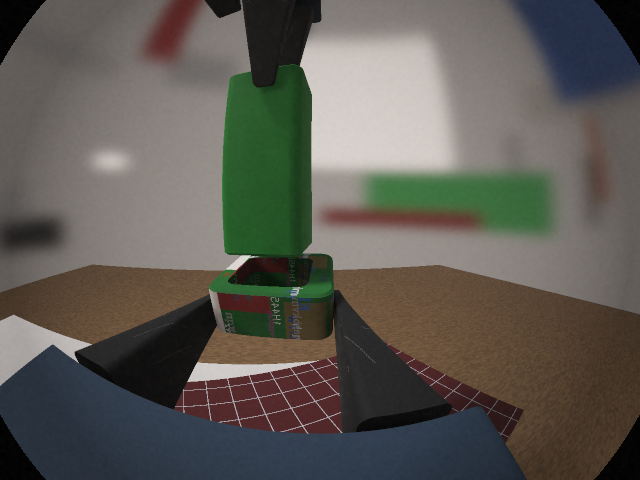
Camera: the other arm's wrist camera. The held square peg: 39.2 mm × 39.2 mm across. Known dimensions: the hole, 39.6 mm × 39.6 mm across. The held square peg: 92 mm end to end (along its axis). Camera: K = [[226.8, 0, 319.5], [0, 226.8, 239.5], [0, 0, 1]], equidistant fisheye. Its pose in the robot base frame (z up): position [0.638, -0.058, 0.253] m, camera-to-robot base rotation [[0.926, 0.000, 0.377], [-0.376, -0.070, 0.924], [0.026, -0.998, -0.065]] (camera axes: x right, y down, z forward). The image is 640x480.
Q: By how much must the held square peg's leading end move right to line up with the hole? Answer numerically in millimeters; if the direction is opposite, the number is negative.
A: 0
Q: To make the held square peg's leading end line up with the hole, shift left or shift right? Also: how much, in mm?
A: 0 mm
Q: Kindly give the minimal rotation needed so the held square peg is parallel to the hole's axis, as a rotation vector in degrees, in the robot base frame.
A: [5, -2, 0]
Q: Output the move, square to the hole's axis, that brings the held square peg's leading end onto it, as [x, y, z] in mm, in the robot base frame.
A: [-0.2, -3.7, -0.6]
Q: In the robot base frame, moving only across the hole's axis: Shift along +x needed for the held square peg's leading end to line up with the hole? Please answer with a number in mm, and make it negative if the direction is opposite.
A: 0
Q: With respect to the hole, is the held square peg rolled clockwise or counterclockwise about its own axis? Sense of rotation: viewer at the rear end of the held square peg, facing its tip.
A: clockwise
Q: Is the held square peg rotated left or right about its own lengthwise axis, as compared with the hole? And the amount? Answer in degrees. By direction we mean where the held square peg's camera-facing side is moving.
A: 4.2° left
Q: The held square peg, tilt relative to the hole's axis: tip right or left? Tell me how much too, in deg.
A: 1.1° left
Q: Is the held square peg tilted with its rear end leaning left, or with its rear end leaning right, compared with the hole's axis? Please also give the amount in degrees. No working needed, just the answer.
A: 1.1° right
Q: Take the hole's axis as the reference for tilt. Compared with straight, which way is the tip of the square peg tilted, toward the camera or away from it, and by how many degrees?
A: Toward the camera, 5.5°
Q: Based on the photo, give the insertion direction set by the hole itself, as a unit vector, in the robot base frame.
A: [0.09, 0.16, -0.98]
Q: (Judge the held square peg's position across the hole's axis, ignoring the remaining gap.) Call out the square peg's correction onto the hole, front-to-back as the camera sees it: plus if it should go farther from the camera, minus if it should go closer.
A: -4 mm
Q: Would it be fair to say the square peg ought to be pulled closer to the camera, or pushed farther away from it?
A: pulled
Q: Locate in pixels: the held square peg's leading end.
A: (271, 248)
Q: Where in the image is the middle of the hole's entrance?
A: (273, 269)
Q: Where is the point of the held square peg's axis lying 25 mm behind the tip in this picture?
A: (270, 201)
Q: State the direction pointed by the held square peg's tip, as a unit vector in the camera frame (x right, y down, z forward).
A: [0.00, 0.99, 0.15]
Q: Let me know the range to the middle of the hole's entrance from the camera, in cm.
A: 12.1 cm
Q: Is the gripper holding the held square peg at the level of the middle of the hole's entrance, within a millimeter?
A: no
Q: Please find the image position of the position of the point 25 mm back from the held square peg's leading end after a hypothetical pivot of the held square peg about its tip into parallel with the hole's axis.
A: (269, 201)
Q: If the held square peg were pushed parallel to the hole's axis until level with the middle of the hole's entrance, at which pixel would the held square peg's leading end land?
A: (272, 267)
